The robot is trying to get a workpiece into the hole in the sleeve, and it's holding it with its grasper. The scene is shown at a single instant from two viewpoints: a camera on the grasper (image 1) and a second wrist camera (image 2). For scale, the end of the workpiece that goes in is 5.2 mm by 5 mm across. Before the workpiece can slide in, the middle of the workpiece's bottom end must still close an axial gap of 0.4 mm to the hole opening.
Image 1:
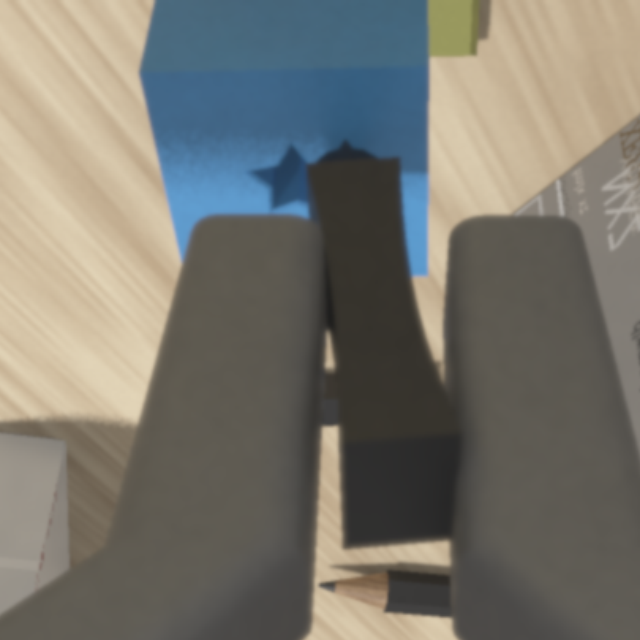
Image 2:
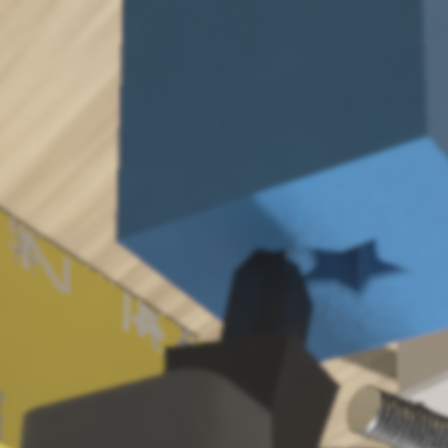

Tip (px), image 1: [345, 155]
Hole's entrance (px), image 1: [295, 183]
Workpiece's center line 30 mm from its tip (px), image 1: [394, 461]
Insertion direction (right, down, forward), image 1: [0.02, -0.79, 0.61]
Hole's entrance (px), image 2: [348, 268]
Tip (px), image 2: [275, 259]
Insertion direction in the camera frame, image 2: [0.01, -0.95, 0.32]
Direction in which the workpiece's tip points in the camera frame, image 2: [0.18, -0.92, 0.34]
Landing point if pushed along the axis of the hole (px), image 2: [275, 253]
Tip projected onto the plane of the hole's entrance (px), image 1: [345, 152]
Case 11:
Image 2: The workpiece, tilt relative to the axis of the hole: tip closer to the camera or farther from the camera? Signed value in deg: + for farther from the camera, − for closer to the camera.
2
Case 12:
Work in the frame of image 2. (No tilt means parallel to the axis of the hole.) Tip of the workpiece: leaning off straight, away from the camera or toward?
Away
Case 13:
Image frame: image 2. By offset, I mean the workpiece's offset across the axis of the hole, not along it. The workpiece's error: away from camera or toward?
Toward the camera.
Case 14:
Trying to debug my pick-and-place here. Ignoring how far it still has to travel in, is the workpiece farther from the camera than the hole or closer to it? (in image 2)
Closer
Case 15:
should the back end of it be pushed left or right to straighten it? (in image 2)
right
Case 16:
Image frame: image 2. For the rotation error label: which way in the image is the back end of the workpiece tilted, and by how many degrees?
Left, 10°
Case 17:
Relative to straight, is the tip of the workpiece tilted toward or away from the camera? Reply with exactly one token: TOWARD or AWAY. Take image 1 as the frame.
AWAY
